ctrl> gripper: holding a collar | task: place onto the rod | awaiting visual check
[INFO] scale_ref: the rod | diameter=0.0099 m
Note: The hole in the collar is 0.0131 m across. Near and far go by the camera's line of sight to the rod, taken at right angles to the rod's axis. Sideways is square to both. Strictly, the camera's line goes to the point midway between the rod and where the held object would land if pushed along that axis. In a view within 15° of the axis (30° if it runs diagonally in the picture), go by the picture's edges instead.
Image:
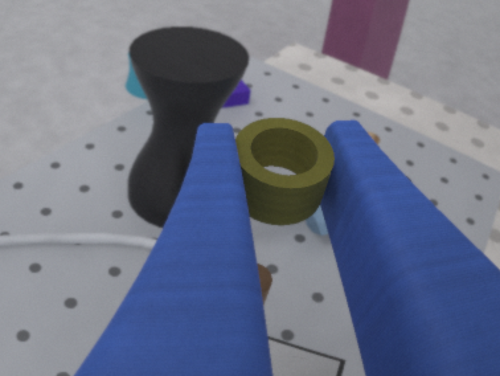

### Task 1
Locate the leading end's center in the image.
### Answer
x=275, y=188

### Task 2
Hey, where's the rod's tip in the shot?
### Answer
x=253, y=278

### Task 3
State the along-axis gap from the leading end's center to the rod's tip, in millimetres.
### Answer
33 mm

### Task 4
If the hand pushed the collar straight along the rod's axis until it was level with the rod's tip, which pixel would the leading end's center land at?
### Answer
x=252, y=274

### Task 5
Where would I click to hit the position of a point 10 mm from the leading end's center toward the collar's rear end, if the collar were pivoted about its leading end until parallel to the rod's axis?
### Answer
x=284, y=153

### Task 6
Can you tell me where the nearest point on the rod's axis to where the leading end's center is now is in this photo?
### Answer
x=276, y=193
